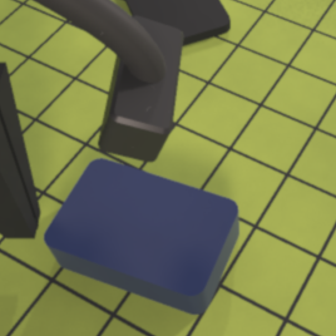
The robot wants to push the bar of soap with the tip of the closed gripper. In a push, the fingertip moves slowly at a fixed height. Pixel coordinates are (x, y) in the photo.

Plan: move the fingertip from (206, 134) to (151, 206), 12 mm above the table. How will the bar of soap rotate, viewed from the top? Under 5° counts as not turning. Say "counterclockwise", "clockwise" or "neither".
counterclockwise
